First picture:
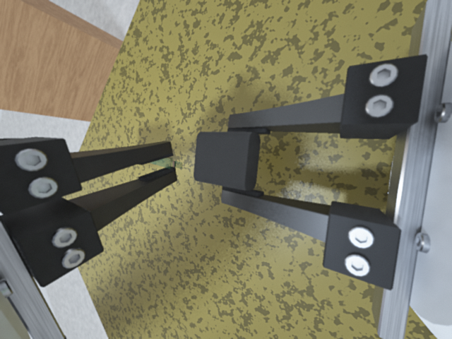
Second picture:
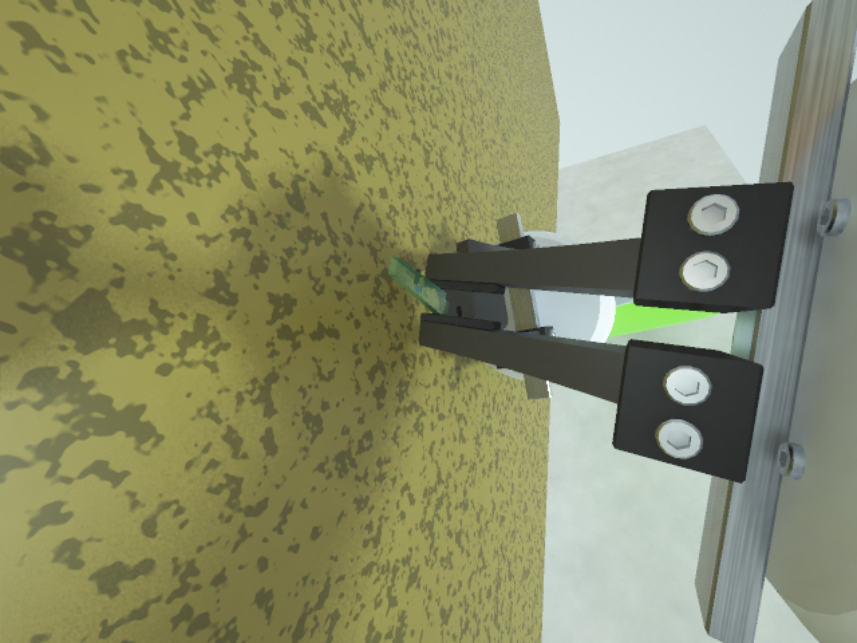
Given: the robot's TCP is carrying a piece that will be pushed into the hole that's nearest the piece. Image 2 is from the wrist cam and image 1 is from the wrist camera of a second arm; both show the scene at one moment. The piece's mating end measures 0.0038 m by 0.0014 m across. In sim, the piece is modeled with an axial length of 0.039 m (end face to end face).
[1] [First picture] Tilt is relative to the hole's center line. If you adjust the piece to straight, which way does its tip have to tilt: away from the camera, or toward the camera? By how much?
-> Toward the camera, 17 degrees
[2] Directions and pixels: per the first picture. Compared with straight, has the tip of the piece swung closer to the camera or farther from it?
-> farther
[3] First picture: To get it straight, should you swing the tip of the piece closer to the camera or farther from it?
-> closer
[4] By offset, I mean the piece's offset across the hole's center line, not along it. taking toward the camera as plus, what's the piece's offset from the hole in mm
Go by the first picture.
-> +2.2 mm
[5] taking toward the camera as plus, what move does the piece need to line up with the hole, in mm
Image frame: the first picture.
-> -2.2 mm
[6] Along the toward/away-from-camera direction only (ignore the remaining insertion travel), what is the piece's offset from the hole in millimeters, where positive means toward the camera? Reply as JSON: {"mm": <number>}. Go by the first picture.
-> {"mm": 2.2}
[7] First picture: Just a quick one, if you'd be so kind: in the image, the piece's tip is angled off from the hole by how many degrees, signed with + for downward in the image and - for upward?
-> +4°
